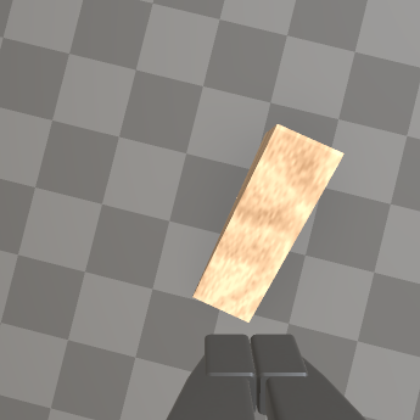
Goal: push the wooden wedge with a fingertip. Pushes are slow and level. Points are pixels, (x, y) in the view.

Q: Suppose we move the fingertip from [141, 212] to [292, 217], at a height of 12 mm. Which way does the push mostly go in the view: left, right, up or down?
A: right

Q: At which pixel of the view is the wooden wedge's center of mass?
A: [271, 204]

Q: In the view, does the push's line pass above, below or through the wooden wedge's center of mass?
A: Below it

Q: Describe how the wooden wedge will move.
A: It slides, and turns counterclockwise by about 50° (seen from above).
